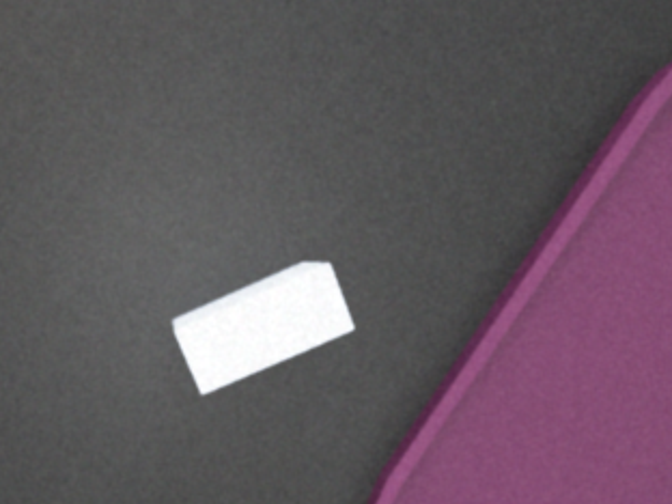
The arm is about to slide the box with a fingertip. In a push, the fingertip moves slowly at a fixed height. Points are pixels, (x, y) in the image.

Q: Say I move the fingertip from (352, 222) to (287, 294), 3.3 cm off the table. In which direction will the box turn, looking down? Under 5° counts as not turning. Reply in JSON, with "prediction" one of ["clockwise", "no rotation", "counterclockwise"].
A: {"prediction": "no rotation"}
